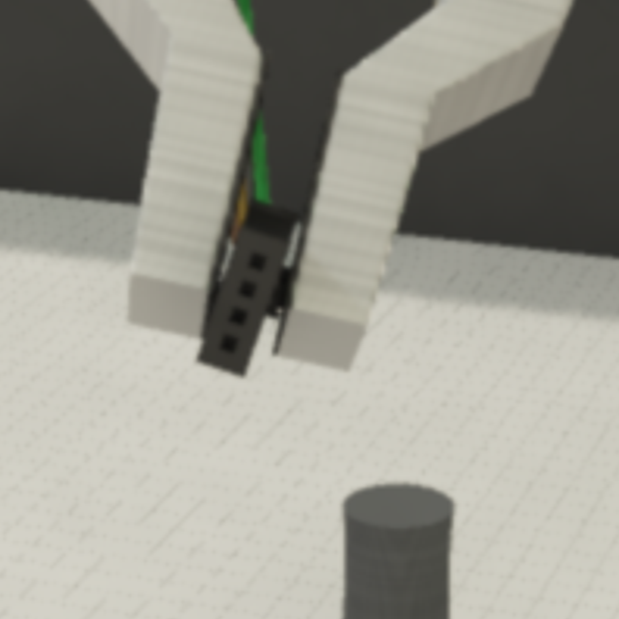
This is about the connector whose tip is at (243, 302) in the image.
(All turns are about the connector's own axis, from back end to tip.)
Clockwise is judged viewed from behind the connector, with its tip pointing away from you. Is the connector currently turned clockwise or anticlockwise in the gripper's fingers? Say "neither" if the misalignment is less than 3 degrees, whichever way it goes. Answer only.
Anticlockwise
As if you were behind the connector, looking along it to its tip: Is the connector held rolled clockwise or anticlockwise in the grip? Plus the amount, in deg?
Anticlockwise, 6 degrees
